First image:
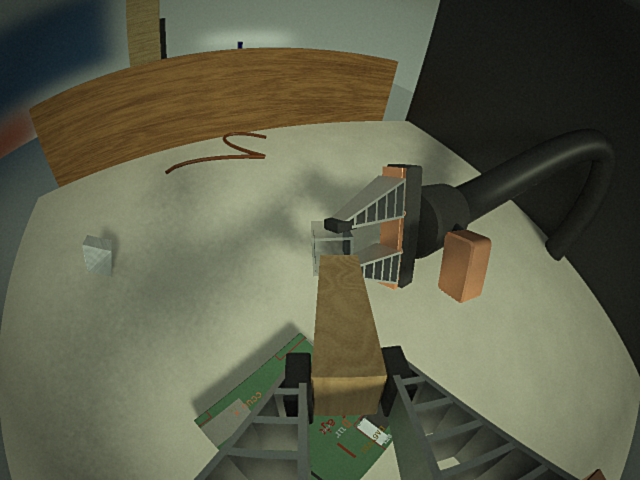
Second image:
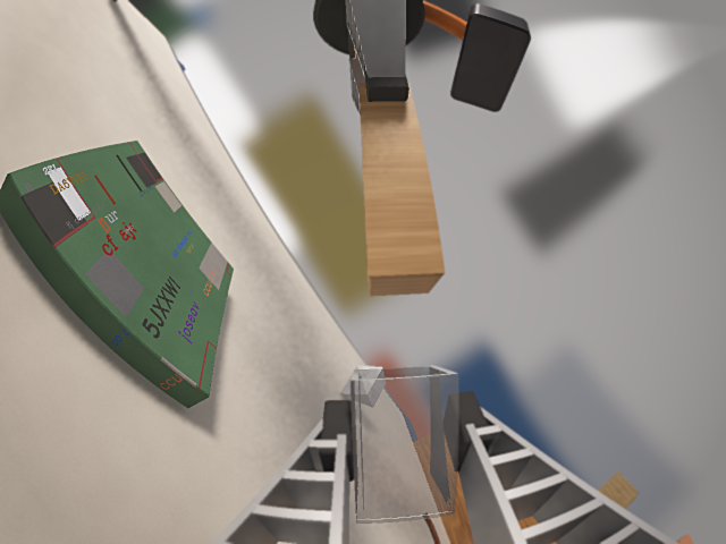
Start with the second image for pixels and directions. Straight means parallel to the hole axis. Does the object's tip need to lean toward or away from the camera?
It needs to lean away from the camera.

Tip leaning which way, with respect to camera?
Toward the camera.

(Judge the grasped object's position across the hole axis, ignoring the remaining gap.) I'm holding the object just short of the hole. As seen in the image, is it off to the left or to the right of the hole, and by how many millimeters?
To the right, 2 mm

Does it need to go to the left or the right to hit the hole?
left

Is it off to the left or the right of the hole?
right
